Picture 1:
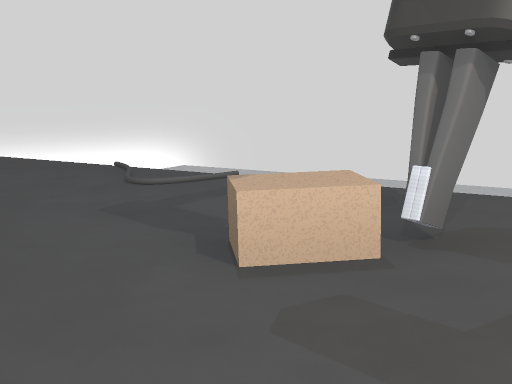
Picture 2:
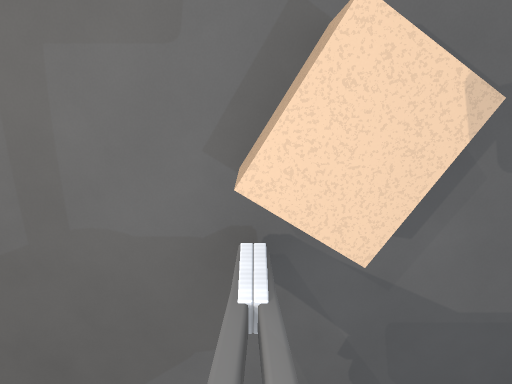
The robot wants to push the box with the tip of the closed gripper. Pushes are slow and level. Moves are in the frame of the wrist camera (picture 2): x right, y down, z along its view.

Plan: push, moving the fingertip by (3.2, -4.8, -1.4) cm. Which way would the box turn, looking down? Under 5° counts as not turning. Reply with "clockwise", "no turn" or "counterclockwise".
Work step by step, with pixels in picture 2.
The push goes from (253, 259) to (327, 155).
In picture 2, it goes mostly up.
The center of mass is at (346, 139). Projected to the push's height, it's at (339, 137).
The push's line passes through the center of mass.
Pushing up, through the center of mass, slides it with almost no turn.
Answer: no turn

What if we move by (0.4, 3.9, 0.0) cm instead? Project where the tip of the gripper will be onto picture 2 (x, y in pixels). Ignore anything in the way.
(261, 342)

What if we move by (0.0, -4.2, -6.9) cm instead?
(250, 149)

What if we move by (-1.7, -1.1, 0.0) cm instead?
(216, 236)

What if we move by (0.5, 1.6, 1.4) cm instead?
(262, 283)

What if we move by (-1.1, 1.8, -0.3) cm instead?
(229, 301)
